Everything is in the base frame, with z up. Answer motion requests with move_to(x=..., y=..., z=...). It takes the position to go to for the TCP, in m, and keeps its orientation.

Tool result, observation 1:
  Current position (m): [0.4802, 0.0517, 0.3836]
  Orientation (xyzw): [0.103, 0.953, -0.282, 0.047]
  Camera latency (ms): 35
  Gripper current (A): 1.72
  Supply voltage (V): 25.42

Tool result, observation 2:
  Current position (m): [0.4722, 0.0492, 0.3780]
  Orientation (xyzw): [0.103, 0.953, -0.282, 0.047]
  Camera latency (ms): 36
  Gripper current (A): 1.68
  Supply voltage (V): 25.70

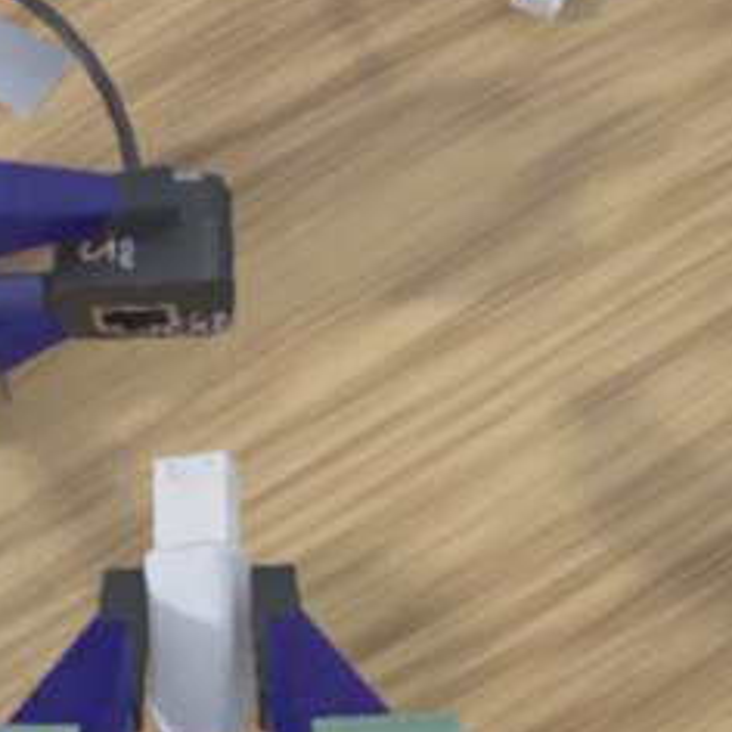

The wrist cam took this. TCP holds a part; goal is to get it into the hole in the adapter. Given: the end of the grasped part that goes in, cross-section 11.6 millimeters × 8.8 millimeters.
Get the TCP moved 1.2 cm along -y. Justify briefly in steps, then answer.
Now at [0.4722, 0.0492, 0.3780]
Move by [0.0000, -0.0120, 0.0000]
x: 0.4722 + 0.0000 = 0.4722
y: 0.0492 - 0.0120 = 0.0372
z: 0.3780 + 0.0000 = 0.3780
So: move_to(x=0.4722, y=0.0372, z=0.3780)
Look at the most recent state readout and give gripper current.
1.68 A
